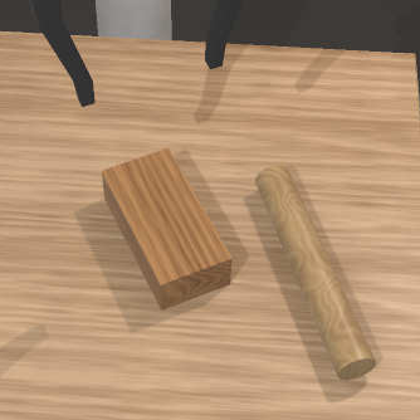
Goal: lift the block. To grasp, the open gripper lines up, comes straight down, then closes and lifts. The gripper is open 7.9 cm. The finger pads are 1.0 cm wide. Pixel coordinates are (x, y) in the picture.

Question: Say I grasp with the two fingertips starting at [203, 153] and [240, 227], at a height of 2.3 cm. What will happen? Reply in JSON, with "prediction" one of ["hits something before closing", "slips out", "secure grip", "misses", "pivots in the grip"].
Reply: {"prediction": "misses"}
